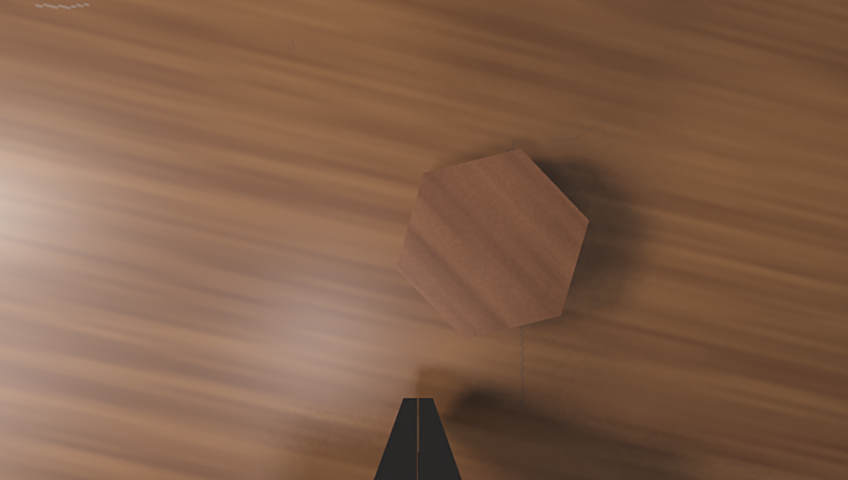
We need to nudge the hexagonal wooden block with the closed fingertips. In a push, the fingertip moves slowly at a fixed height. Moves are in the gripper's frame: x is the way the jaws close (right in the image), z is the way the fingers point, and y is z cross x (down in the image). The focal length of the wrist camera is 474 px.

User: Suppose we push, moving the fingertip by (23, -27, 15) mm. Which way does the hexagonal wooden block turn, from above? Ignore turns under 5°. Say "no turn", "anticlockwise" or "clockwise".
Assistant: anticlockwise
